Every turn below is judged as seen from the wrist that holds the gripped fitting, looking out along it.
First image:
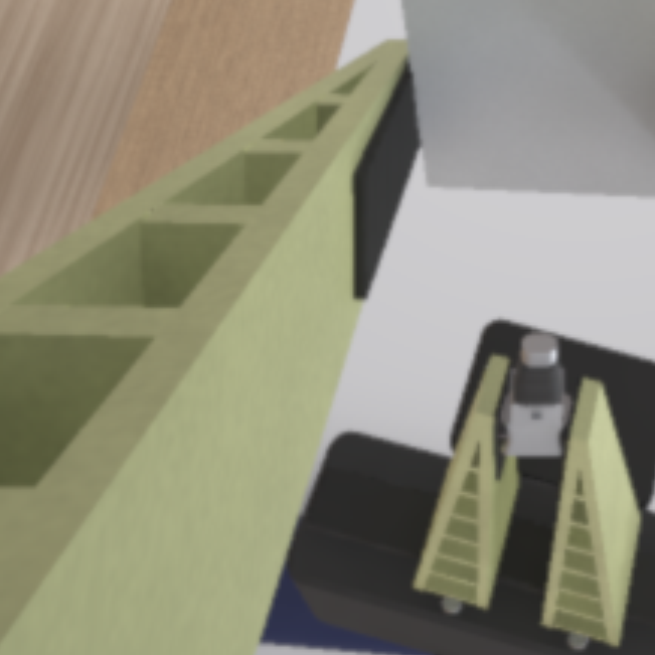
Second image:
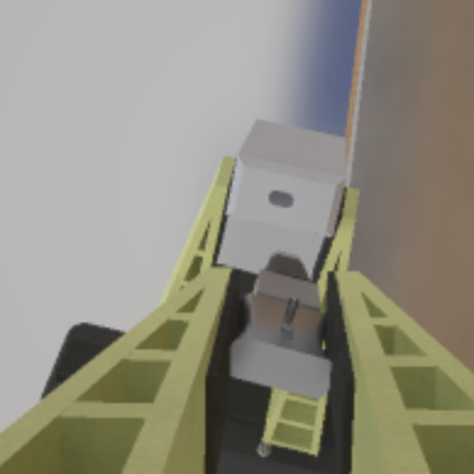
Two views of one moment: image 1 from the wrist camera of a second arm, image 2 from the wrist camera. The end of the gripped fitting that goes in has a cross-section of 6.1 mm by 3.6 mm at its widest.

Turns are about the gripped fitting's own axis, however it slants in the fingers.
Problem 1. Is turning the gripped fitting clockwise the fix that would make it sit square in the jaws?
No

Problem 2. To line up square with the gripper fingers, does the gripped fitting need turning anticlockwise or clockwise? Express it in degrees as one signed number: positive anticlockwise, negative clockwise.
14
